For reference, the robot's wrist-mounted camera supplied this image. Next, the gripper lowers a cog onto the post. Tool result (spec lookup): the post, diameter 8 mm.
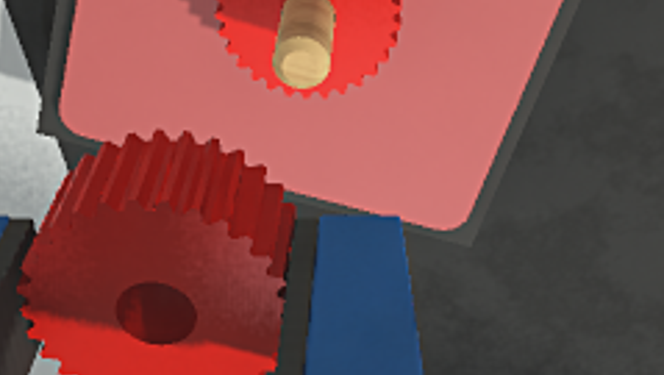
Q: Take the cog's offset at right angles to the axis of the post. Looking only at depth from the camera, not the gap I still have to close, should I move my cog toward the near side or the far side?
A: Toward the near side.
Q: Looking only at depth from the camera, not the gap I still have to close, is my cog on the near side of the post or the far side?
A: It's on the far side.
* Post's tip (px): (300, 67)
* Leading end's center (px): (178, 238)
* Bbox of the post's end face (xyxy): [282, 51, 318, 84]
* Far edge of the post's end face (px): (296, 83)
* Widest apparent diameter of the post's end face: 37 px
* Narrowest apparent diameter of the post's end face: 33 px
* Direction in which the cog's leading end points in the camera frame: [0.01, -0.55, 0.83]
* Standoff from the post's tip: 35.8 mm
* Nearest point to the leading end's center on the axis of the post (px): (277, 216)
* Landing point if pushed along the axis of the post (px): (220, 87)
